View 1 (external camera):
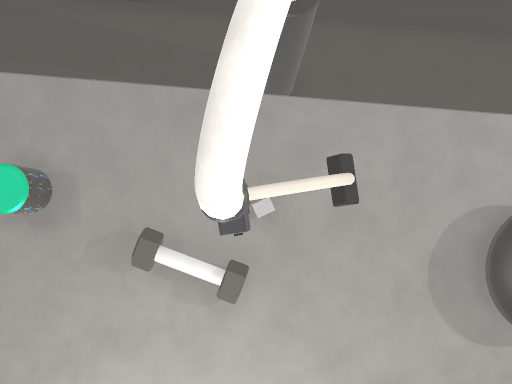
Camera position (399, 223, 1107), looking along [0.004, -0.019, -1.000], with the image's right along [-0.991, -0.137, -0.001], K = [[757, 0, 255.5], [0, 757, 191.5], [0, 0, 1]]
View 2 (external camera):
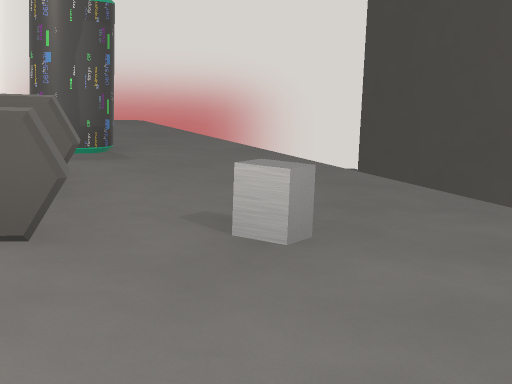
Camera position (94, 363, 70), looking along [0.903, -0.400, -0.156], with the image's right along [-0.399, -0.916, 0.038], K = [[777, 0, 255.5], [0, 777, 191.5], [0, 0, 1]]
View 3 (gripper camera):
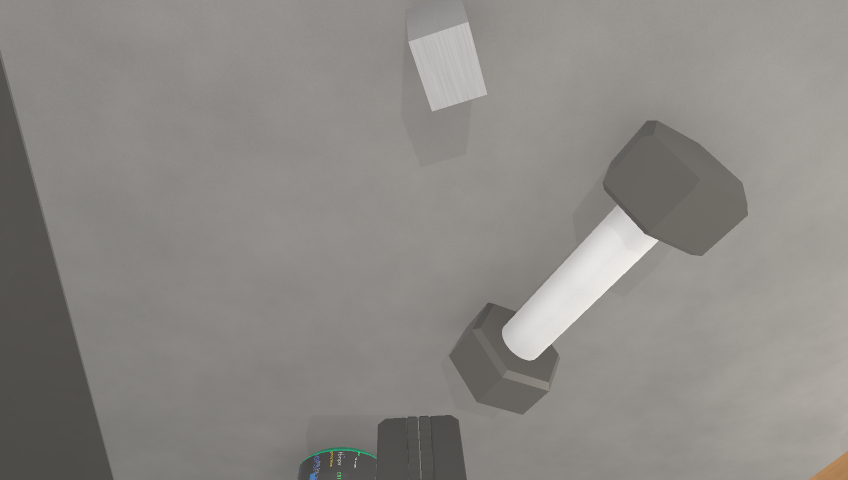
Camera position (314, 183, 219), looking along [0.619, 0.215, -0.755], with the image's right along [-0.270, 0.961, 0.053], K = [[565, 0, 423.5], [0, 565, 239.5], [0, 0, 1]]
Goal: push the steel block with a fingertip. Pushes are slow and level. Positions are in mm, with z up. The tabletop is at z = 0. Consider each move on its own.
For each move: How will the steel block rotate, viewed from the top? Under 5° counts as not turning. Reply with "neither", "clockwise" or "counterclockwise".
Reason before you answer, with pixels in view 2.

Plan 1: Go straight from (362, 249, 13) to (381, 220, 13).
Center of mass: (273, 200)
Path: (242, 220) to (289, 209)
Looking along the push, its line passes 9 mm right of the center of mass.
Pushing on the right turns it counterclockwise.
Answer: counterclockwise

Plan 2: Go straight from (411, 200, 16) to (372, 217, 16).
Center of mass: (273, 200)
Path: (300, 190) to (305, 206)
Looking along the push, its line passes 13 mm left of the center of mass.
Pushing on the left turns it clockwise.
Answer: clockwise

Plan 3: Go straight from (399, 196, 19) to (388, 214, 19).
Center of mass: (273, 200)
Path: (320, 187) to (295, 192)
Looking along the push, its line passes 6 mm left of the center of mass.
Pushing on the left turns it clockwise.
Answer: clockwise
